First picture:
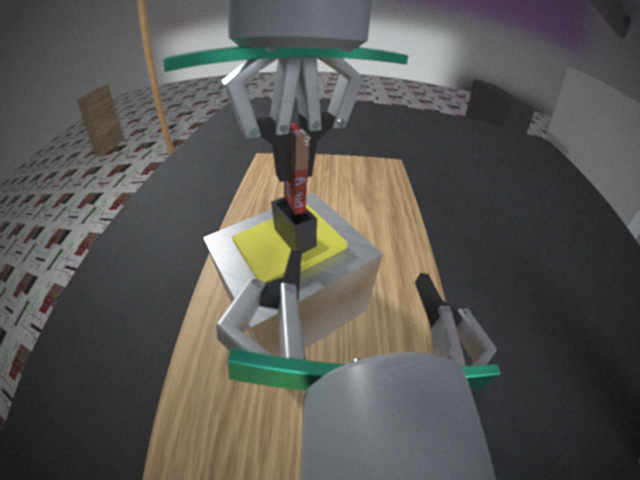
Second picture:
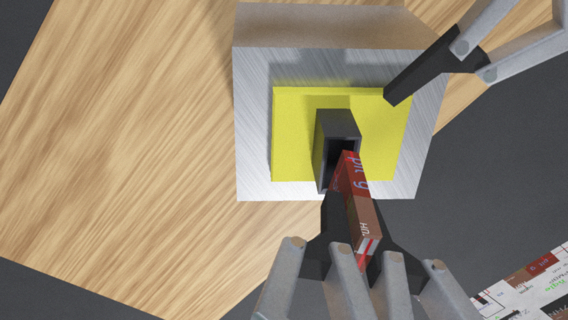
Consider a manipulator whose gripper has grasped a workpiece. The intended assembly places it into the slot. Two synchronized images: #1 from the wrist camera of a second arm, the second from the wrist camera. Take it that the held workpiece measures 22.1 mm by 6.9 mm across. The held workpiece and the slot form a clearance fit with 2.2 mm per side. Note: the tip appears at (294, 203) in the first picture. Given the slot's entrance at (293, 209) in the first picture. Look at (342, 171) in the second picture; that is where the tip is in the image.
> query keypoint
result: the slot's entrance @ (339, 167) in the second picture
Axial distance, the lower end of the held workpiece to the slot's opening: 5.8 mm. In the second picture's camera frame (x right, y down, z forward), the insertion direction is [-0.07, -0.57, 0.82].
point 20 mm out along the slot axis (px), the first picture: (291, 183)
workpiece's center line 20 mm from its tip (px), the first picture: (294, 176)
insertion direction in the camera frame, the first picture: [-0.01, 0.70, 0.71]
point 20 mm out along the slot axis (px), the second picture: (347, 196)
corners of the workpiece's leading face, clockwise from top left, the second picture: (343, 150), (355, 152), (340, 190), (329, 188)
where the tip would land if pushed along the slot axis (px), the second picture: (339, 163)
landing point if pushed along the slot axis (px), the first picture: (294, 211)

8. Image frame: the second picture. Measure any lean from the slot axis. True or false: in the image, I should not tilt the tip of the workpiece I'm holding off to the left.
False

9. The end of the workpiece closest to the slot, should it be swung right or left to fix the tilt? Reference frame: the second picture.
It should be swung left.

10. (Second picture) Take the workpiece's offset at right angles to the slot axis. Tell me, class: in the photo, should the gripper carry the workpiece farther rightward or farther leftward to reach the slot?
It should carry it farther leftward.

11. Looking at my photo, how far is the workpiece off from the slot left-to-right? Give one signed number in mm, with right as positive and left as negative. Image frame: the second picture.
+0.7 mm

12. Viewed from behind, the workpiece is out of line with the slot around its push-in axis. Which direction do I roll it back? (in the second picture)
Counterclockwise

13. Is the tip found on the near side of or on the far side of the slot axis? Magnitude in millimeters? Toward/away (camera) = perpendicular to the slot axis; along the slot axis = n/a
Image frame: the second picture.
1.9 mm to the near side

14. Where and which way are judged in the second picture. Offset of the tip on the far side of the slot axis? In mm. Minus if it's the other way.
-1.9
